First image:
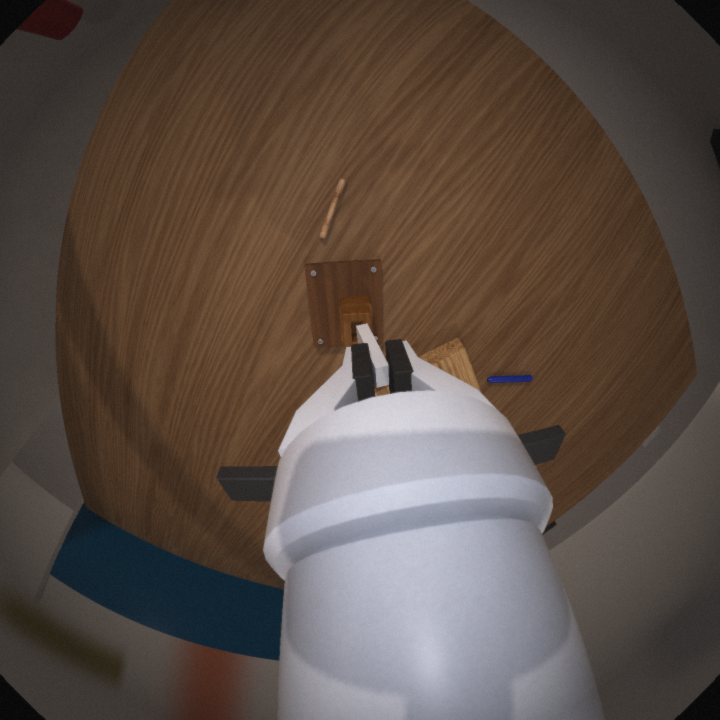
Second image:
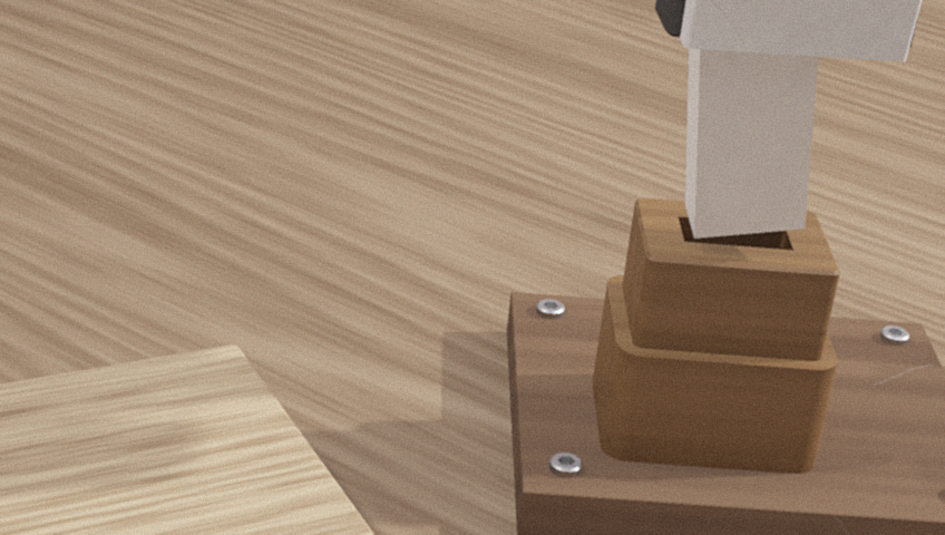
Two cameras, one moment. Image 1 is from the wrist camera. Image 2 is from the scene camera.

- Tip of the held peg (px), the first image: [362, 333]
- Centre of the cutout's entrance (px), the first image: [357, 331]
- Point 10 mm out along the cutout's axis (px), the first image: [357, 338]
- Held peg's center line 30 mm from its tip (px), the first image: [376, 364]
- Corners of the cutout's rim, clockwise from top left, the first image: [350, 321], [362, 321], [363, 341], [352, 341]
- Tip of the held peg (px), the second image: [744, 216]
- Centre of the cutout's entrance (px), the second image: [735, 233]
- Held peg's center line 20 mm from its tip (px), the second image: [751, 77]
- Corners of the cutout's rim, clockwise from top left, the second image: [677, 216], [784, 224], [793, 250], [684, 241]
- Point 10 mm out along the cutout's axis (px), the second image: [748, 160]
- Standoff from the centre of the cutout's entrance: 3.8 mm
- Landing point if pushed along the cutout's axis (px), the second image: [739, 244]
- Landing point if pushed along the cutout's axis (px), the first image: [362, 331]
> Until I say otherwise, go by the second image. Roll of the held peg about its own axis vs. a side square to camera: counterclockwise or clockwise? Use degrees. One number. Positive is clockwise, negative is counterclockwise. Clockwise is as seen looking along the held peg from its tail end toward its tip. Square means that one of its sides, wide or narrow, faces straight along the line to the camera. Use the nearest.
-13
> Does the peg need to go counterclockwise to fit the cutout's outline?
No
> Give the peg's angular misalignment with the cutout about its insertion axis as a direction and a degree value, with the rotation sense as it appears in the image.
anticlockwise 4 deg
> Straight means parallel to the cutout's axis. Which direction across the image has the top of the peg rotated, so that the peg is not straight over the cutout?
Left
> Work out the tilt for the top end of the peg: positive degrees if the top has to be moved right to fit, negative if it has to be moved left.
+6°
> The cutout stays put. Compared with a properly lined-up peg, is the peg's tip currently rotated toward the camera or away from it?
The tip is rotated 13° away from the camera.
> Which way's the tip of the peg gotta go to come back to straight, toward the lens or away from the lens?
Toward
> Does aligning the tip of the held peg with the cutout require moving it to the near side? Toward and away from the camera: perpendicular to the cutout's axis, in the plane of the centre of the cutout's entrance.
No
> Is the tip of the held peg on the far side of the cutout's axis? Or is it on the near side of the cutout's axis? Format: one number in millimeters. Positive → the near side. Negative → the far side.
+2.9
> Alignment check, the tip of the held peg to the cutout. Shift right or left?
Left
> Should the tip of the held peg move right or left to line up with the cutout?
Left
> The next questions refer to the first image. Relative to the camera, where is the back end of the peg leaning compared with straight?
Away from the camera
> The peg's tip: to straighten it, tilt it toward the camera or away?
Away, by 9°.
